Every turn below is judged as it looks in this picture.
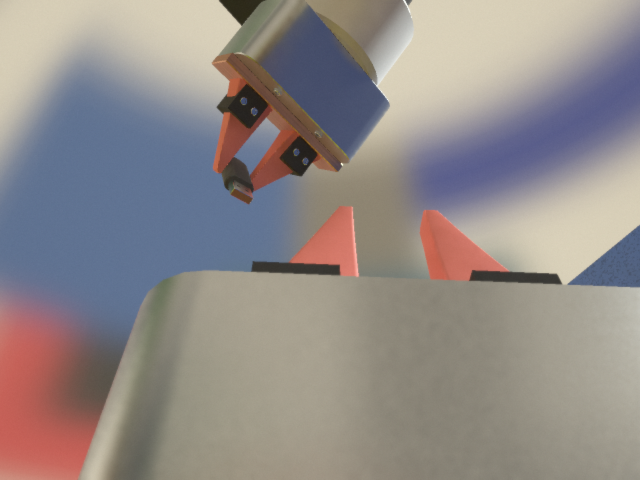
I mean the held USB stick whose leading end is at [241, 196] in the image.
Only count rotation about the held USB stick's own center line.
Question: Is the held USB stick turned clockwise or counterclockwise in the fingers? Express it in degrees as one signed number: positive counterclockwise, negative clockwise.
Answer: 12
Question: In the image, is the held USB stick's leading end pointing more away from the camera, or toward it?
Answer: Toward
